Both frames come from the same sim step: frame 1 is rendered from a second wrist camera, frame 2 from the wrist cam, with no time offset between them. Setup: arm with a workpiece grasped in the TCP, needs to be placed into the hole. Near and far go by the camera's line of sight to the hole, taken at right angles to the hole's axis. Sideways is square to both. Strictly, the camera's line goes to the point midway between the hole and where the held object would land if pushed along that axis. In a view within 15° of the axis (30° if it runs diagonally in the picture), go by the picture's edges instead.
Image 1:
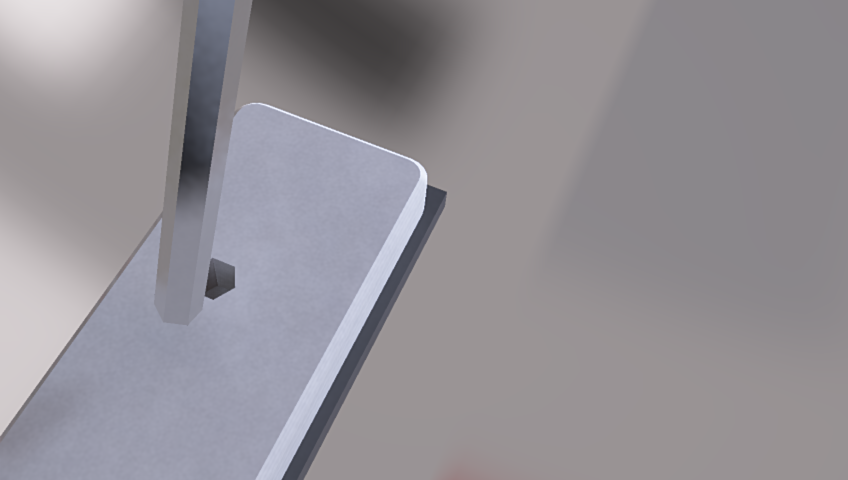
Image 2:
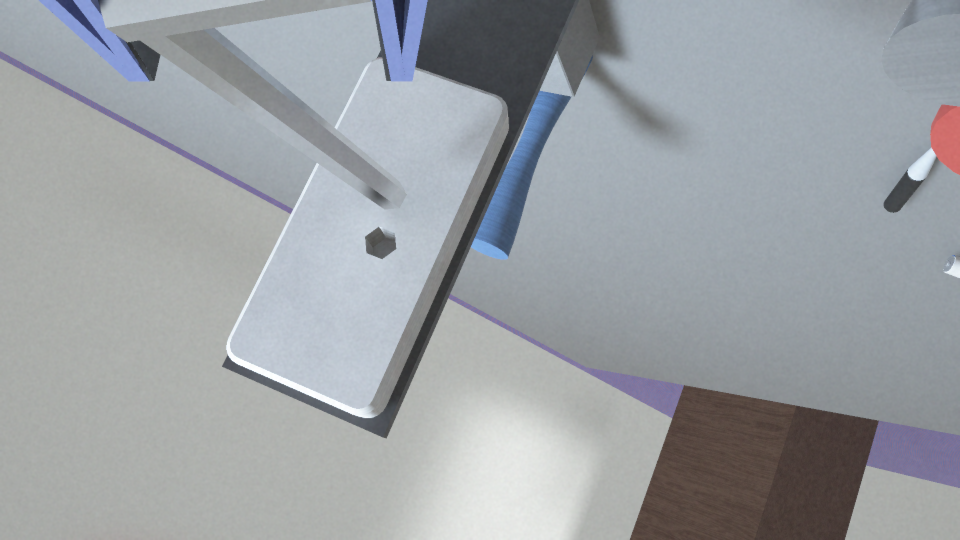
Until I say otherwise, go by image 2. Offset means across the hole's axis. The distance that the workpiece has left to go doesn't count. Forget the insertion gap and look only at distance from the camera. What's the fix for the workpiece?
Move it toward the camera.
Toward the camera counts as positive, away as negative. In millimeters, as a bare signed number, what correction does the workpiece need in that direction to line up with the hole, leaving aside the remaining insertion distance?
6.1
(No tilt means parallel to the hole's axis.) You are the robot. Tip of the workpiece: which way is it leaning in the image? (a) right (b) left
a
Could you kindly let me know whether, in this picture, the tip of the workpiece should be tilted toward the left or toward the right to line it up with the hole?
The tip should be tilted toward the left.
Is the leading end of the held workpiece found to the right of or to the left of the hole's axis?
Right
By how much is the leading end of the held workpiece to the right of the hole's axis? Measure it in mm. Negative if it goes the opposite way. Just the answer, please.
7.7
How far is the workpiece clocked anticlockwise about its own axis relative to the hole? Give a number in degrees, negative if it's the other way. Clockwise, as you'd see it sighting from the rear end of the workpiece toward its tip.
23
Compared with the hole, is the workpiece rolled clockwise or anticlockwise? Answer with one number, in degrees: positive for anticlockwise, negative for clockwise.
23
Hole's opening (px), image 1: [213, 278]
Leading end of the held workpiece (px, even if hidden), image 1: [178, 308]
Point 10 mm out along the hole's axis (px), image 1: [206, 243]
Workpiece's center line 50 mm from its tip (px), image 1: [209, 63]
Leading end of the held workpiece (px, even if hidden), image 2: [392, 196]
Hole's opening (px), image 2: [380, 242]
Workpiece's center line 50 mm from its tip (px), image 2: [279, 109]
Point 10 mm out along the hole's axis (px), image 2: [371, 228]
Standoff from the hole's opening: 5.8 mm
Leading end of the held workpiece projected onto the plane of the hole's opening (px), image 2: [397, 205]
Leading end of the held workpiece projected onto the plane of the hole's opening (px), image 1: [182, 327]
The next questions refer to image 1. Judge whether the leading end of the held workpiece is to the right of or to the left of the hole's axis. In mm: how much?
Left, 6.1 mm
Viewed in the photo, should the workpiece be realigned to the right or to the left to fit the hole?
Right
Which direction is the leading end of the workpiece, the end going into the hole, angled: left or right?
left
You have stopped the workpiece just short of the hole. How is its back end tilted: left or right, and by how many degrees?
Right, 12°
